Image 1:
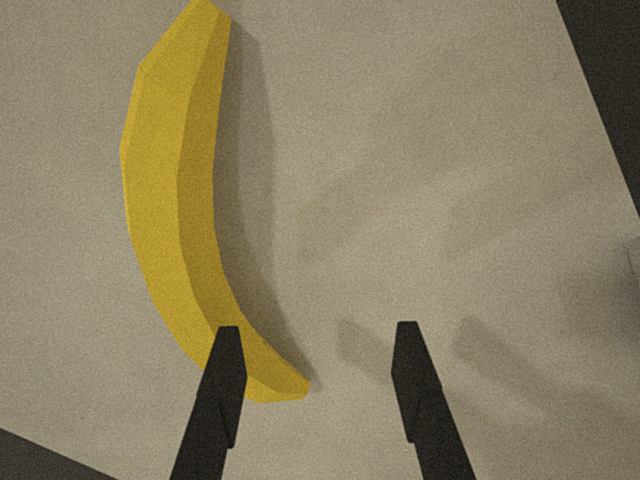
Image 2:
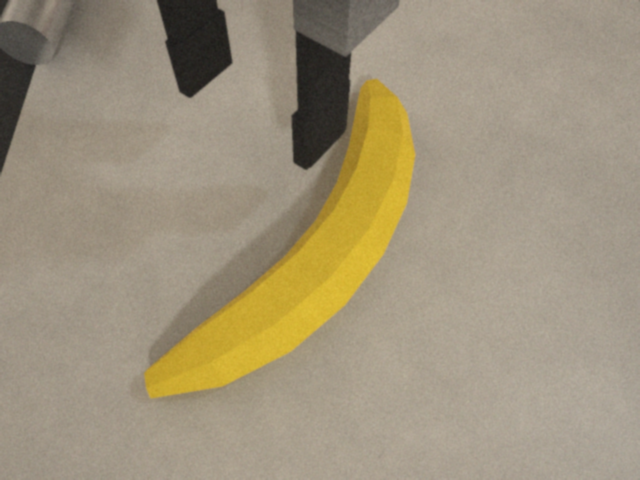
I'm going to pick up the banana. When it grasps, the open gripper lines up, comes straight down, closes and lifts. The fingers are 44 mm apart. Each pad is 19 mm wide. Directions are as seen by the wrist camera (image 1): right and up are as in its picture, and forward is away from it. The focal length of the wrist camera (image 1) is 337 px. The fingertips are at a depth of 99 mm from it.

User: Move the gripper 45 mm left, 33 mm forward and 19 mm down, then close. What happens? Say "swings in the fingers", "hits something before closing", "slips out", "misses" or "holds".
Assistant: hits something before closing
